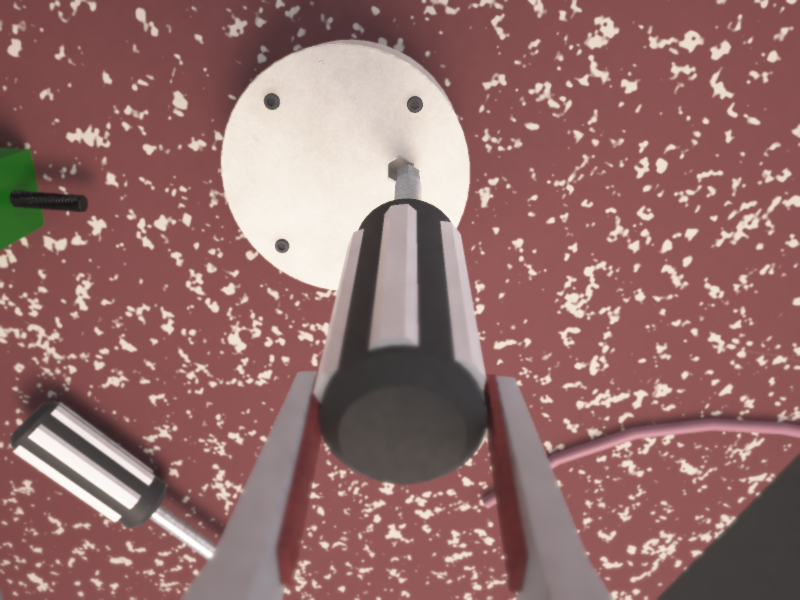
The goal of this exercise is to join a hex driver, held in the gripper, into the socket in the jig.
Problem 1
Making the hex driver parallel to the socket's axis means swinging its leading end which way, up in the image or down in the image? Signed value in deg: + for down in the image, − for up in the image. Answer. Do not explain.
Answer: 4
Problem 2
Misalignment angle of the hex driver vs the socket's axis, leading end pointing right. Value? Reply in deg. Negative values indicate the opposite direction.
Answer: 0
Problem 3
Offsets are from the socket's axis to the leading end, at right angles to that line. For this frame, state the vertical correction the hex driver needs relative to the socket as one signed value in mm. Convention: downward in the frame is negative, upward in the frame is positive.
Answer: +0.6 mm
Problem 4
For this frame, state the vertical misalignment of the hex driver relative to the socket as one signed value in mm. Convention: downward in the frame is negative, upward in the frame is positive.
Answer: -0.6 mm
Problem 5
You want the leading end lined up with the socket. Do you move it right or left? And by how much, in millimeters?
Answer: Left, 2.7 mm
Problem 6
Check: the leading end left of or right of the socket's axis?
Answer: Right
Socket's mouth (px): (399, 170)
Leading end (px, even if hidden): (408, 175)
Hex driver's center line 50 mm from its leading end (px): (406, 241)
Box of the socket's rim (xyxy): [388, 157, 411, 183]
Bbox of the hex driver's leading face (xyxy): [399, 165, 417, 185]
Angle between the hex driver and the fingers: 2 deg
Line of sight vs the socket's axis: 13 deg
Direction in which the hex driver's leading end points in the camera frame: [0.02, -0.48, 0.88]
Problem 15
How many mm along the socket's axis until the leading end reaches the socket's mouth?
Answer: Hard to tell from nearly end-on: about 0 to 14 mm. A look from the side would help.
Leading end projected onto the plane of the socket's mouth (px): (408, 172)
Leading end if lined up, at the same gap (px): (399, 173)
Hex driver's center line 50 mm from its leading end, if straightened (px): (406, 228)
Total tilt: 4 deg
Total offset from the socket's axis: 2.7 mm
